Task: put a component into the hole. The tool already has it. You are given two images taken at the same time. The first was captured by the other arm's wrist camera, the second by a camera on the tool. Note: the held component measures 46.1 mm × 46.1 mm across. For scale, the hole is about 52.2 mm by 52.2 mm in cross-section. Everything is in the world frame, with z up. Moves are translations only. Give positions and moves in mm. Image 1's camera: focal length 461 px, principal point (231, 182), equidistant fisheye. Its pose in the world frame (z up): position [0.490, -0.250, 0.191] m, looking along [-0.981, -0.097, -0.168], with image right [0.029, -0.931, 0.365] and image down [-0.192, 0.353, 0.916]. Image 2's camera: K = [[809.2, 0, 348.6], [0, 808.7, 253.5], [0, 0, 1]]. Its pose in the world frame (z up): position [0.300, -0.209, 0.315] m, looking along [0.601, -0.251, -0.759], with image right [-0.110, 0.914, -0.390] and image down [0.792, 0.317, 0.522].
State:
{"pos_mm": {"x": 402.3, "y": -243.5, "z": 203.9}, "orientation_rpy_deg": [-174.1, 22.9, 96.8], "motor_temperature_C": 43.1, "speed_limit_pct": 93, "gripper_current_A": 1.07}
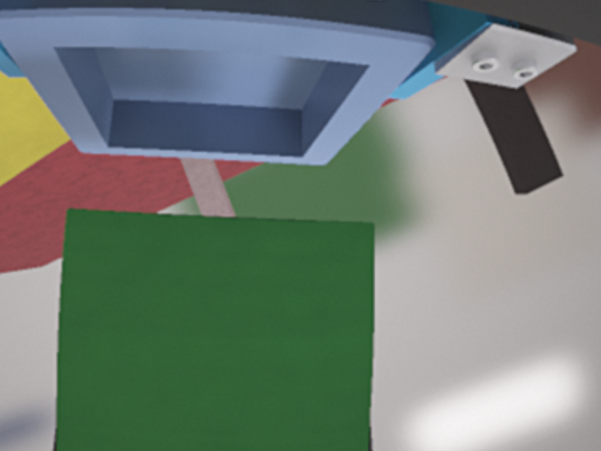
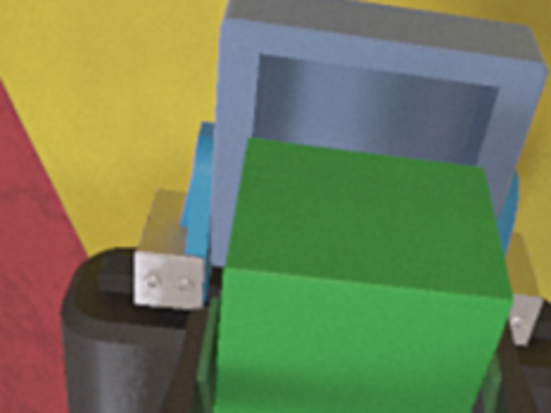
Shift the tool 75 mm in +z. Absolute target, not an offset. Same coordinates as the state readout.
{"x": 402.3, "y": -243.5, "z": 278.9}
